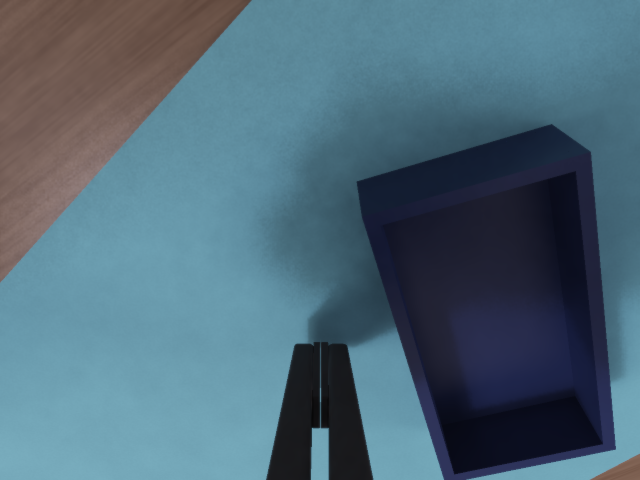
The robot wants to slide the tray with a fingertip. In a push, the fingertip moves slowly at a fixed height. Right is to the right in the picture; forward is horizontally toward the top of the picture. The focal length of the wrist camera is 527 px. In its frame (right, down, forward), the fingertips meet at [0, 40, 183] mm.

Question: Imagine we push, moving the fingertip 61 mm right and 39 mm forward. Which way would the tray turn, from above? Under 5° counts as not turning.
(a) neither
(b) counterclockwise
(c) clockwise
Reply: c

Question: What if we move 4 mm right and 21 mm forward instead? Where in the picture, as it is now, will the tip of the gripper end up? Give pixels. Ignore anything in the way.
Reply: [334, 304]
